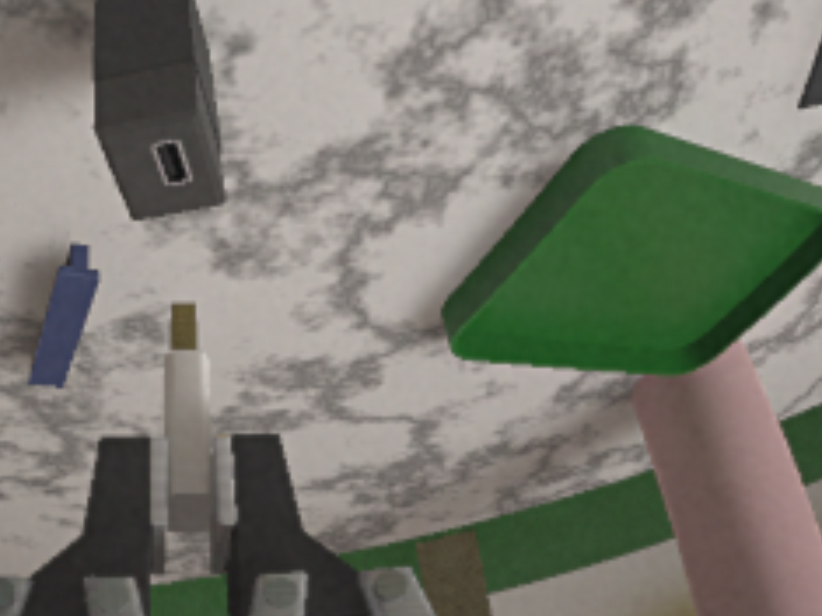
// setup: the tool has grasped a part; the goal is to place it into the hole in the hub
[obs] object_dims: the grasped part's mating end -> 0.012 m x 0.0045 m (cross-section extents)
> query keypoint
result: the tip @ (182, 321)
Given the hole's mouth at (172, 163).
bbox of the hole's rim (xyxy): [154, 141, 189, 183]
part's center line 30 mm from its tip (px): (187, 462)
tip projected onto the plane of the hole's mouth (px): (172, 163)
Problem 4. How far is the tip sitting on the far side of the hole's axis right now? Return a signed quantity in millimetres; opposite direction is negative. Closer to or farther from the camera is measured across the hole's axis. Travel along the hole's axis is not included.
0.0
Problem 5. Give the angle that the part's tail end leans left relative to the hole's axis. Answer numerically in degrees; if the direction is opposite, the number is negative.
1
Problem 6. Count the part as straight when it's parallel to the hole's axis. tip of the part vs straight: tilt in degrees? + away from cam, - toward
+5°
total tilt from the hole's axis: 5°
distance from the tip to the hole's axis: 0.0 mm
